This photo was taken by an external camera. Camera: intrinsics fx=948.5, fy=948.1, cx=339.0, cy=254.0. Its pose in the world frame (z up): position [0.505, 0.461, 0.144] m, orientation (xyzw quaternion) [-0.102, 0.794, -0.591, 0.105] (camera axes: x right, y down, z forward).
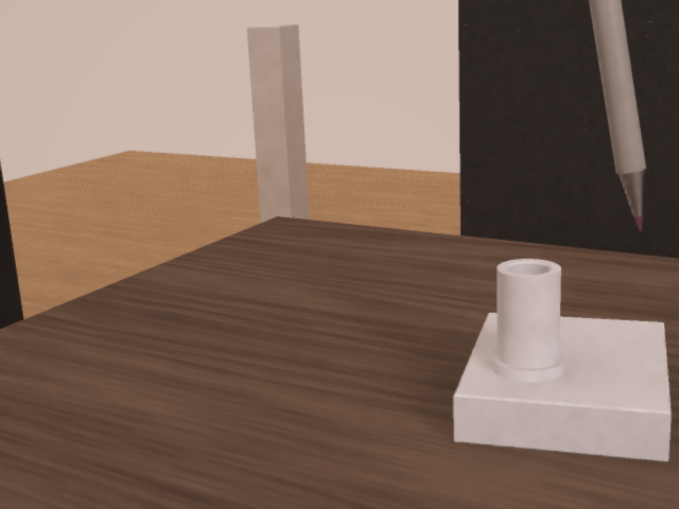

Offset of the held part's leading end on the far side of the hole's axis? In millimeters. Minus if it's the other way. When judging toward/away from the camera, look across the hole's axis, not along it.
-13.2

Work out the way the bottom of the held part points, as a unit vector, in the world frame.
[-0.18, 0.01, -0.98]

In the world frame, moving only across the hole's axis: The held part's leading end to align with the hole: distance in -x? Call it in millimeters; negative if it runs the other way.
-33.5

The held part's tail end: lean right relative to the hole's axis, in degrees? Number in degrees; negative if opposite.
-10

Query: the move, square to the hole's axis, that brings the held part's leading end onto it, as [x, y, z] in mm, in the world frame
[33.5, -11.7, 0.0]

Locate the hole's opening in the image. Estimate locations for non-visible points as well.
x=528, y=267

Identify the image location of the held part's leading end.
x=640, y=230

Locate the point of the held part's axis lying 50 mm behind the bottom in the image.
x=614, y=62

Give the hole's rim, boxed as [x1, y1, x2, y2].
[507, 261, 550, 274]

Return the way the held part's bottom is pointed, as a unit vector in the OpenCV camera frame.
[0.21, 0.95, 0.21]

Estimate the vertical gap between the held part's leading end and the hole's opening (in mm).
16.7 mm

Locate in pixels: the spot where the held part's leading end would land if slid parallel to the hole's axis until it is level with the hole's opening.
x=637, y=284

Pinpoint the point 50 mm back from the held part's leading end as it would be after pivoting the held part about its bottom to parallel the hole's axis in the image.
x=647, y=59
